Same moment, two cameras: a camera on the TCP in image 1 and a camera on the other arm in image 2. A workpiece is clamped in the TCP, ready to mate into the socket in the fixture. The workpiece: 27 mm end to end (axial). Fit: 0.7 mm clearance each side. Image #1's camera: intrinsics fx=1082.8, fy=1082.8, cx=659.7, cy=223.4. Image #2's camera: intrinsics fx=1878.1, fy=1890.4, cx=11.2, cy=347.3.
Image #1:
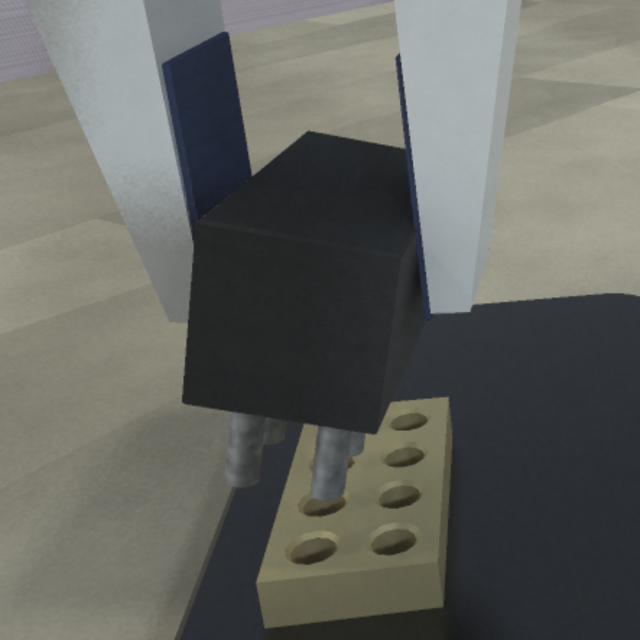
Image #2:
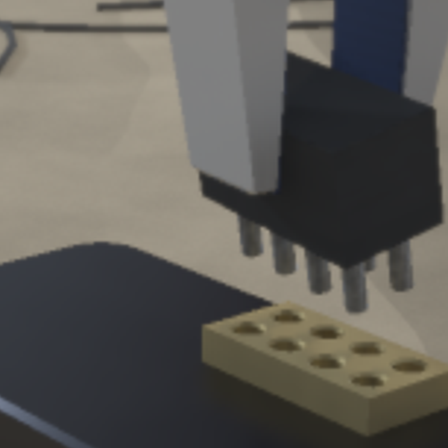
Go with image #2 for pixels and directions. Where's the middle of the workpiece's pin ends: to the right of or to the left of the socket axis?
left

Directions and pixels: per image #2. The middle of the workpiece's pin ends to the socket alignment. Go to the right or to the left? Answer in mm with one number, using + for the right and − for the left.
0.8

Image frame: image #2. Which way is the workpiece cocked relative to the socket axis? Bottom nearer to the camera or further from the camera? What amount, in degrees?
further, 10°

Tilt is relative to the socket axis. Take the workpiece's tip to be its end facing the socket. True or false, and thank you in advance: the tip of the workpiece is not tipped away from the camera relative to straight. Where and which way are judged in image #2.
False

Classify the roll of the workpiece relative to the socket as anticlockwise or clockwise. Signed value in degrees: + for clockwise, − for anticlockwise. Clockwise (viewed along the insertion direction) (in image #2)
7

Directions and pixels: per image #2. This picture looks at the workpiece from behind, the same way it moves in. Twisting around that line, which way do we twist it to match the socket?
Counterclockwise.

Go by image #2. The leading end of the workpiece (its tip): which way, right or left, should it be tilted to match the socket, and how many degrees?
Left, 8°

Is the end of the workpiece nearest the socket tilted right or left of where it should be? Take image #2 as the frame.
right

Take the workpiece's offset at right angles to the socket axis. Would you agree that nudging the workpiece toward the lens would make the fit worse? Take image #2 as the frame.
No

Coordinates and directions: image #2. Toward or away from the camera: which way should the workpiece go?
Toward the camera
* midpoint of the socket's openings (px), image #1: (365, 477)
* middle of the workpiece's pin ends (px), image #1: (318, 423)
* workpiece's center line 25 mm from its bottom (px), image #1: (345, 200)
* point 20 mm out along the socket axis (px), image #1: (342, 315)
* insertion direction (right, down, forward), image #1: [0.02, 0.94, 0.35]
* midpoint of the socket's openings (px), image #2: (326, 346)
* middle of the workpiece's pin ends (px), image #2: (325, 268)
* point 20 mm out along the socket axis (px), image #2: (334, 211)
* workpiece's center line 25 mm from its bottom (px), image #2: (306, 108)
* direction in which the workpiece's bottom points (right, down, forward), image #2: [0.18, 0.85, 0.50]
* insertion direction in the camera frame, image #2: [0.01, 0.93, 0.37]
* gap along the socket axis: 9.8 mm
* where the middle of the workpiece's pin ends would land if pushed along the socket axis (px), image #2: (321, 332)
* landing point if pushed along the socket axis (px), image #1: (330, 502)
